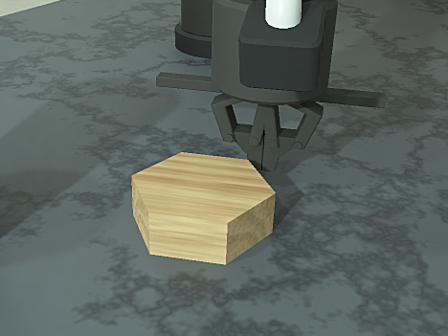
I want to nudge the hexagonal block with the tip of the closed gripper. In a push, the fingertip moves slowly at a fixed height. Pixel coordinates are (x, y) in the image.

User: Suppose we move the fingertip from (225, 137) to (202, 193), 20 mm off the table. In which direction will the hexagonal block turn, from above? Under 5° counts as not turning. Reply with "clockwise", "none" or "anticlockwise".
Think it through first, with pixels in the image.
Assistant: In the image, it goes mostly down.
The center of mass is at (201, 204). Projected to the push's height, it's at (202, 191).
The push's line passes through the center of mass.
Pushing down, through the center of mass, slides it with almost no turn.
Answer: none
